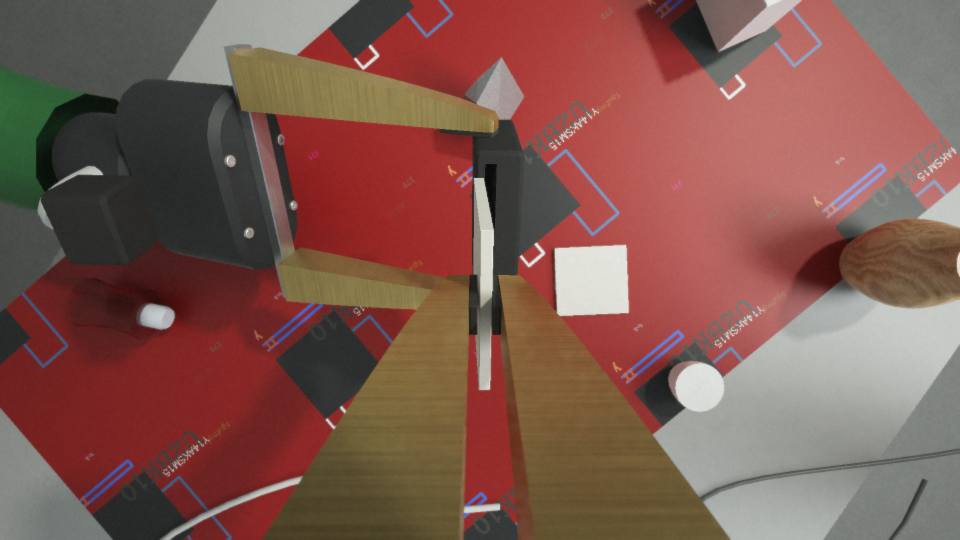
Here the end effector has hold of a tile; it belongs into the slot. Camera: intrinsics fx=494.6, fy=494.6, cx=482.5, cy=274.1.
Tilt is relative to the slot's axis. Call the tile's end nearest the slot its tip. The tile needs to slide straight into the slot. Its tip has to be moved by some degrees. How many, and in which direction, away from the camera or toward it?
6 degrees, toward the camera.
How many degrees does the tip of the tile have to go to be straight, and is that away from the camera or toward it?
6°, toward the camera
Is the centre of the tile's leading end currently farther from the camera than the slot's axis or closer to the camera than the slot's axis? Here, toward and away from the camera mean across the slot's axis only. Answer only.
Closer
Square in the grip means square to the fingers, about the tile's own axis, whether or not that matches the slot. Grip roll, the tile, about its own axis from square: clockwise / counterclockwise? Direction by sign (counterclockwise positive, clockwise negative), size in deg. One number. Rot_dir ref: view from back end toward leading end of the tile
0
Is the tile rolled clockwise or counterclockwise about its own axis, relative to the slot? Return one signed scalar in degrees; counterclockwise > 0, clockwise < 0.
0
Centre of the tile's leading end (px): [478, 244]
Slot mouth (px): [489, 225]
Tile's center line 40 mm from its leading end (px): [483, 300]
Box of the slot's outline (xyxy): [483, 163, 496, 278]
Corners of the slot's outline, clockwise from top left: [485, 163], [496, 163], [493, 278], [483, 278]
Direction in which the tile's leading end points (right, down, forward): [-0.05, -0.43, 0.90]
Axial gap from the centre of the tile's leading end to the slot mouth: 17 mm
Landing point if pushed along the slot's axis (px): [477, 222]
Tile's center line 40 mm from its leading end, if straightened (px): [481, 314]
